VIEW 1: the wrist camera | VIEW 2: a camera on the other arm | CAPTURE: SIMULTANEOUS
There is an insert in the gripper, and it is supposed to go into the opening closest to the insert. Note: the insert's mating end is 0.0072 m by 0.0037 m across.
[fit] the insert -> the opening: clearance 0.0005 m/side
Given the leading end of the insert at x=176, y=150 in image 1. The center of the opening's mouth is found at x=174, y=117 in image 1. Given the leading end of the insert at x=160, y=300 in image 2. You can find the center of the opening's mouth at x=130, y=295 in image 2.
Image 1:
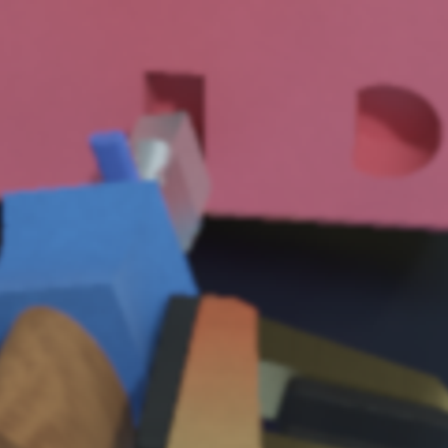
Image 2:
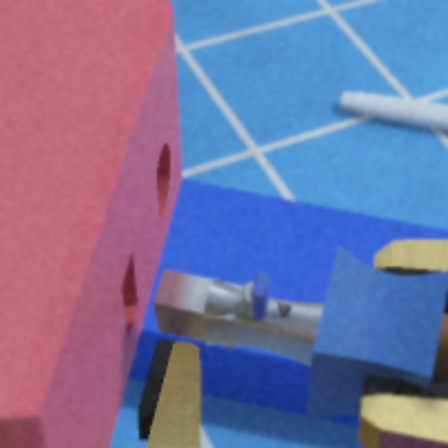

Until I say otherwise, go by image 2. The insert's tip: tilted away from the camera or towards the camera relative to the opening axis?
Away
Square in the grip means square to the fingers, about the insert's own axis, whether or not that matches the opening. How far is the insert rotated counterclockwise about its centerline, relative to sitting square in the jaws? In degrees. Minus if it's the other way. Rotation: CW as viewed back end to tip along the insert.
16
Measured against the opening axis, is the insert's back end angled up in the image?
No
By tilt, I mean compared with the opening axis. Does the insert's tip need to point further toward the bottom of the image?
Yes
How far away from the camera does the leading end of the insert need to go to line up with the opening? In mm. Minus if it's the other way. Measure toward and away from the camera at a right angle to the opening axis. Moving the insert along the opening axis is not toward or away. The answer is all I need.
-1.2
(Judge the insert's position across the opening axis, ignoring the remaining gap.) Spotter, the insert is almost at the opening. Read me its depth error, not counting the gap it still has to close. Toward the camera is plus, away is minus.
-1.2 mm
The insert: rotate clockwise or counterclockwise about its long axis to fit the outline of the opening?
Clockwise
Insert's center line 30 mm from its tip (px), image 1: x=62, y=422
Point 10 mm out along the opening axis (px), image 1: x=154, y=192
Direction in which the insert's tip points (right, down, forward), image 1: [0.11, -0.56, 0.82]
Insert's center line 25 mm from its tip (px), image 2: x=403, y=354
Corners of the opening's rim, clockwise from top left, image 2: x=132, y=249, x=137, y=304, x=127, y=339, x=121, y=285
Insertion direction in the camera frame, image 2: [-0.99, -0.10, -0.02]
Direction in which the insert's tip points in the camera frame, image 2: [-0.98, -0.21, 0.02]
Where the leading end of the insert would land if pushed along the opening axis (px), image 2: x=132, y=297
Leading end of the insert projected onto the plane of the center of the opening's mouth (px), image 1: x=182, y=129
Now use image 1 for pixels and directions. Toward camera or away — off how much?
0.9 mm away from the camera.
